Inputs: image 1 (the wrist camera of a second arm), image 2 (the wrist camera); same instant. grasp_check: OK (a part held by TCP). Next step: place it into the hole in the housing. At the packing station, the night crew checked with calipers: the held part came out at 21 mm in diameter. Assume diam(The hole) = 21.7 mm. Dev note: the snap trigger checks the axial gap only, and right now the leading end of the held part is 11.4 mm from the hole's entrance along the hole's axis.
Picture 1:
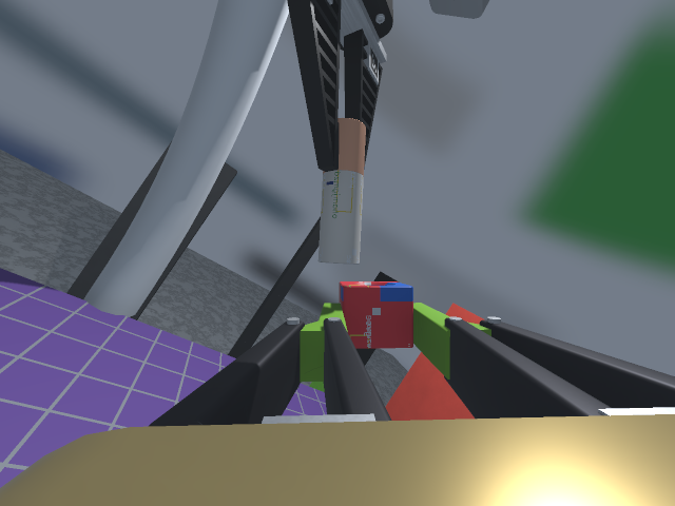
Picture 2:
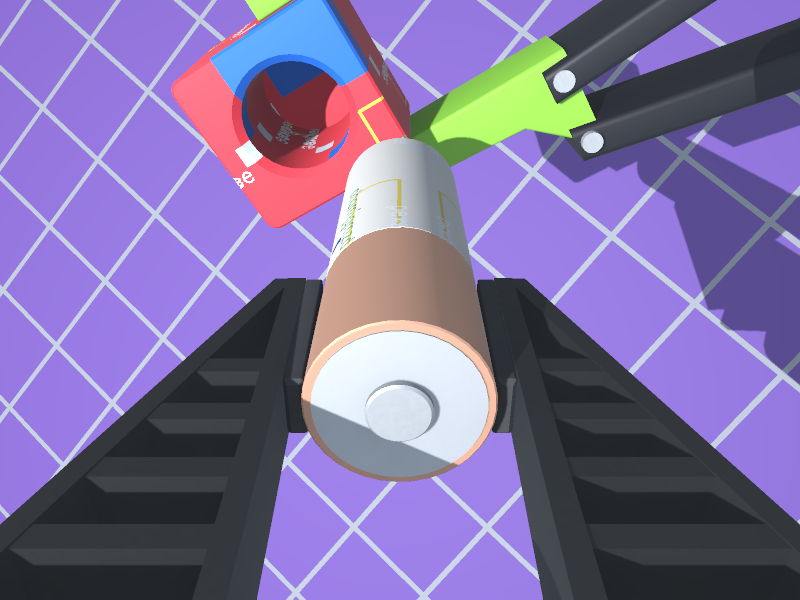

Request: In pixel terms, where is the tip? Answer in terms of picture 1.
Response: (338, 263)
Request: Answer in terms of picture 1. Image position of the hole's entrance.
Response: (373, 283)
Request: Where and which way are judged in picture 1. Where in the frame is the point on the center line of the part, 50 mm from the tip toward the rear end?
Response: (343, 165)
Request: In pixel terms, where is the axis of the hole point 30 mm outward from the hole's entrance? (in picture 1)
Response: (373, 230)
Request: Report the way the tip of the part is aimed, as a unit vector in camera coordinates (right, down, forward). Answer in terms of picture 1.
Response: [-0.05, 1.00, -0.03]
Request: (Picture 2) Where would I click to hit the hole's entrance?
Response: (294, 119)
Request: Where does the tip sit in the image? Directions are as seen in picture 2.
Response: (401, 191)
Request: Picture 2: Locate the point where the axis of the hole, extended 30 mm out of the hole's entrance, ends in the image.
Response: (271, 172)
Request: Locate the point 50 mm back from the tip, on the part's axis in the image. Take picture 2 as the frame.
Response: (400, 317)
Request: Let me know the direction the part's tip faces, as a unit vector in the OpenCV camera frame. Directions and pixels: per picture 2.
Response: [0.00, -0.46, 0.89]
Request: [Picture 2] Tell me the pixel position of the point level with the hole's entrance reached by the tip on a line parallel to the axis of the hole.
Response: (400, 170)
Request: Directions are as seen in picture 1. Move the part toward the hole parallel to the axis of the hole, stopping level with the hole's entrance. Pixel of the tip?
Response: (338, 285)
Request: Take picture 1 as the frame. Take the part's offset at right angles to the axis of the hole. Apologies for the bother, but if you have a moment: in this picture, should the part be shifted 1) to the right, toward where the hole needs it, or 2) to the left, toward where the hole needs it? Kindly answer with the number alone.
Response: 1
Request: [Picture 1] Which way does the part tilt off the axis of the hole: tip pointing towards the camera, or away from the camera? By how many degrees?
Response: Away, 1 degree
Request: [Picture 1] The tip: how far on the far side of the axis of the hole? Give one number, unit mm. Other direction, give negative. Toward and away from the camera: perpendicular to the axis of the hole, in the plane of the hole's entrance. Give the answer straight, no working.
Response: -15
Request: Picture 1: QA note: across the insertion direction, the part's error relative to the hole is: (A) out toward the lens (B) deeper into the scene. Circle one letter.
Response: A
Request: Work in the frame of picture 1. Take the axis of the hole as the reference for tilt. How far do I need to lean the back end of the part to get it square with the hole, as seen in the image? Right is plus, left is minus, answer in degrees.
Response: -3°
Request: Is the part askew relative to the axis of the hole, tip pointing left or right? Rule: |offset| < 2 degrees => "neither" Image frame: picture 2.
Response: neither
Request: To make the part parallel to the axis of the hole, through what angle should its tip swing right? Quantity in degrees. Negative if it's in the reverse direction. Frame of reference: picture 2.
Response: -1
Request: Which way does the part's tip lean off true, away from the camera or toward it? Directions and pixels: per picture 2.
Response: Away
